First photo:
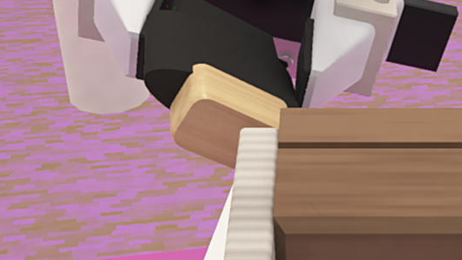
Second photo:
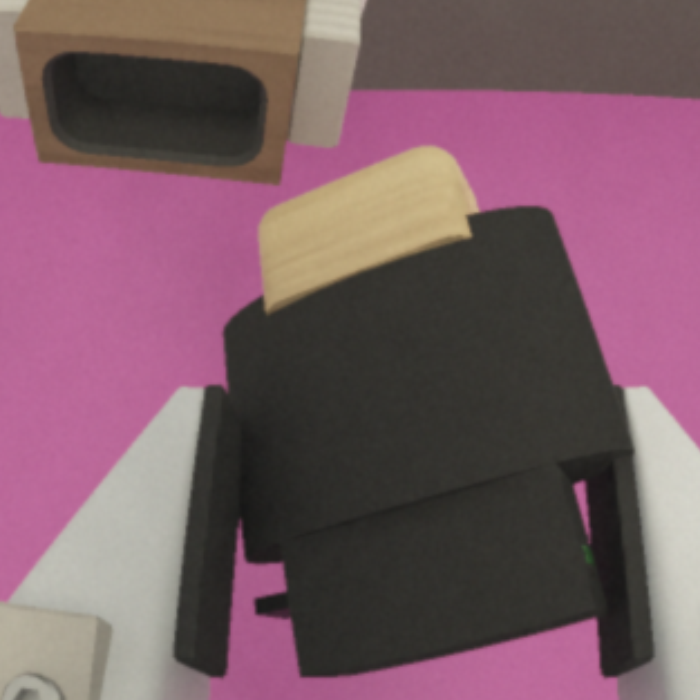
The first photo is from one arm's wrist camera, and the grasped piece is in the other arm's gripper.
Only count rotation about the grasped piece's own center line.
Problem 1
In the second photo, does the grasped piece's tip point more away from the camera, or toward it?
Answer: Away
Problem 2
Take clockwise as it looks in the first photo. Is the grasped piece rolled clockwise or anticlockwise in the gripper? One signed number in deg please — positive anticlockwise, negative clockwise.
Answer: -21.1
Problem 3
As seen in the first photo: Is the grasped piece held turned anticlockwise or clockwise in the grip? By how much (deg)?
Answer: Clockwise, 21.1°
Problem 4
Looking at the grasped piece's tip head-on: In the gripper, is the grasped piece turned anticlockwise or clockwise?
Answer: Clockwise
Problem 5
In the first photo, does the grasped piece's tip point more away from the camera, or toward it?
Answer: Toward
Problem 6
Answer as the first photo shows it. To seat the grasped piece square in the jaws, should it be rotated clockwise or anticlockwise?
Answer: Anticlockwise
